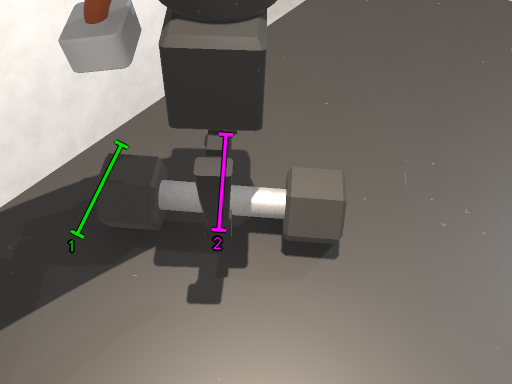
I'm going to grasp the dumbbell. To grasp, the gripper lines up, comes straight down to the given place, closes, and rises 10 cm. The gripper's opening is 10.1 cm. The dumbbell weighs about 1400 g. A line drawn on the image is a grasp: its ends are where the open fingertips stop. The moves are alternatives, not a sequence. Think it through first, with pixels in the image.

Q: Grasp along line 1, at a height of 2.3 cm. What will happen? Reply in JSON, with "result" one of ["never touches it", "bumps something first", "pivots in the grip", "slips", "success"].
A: Open fingertips: (77, 234) and (121, 144)
Way in: clear.
The fingers overlap it by 2.9 cm from their tips.
They meet a corner or a slope.
That's too steep for friction to hold.
Answer: {"result": "slips"}

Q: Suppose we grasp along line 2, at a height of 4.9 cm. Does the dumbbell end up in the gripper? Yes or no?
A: Open fingertips: (218, 229) and (226, 134)
Way in: clear.
Between the pads: nothing. They close 0.9 cm short of it.
Answer: No
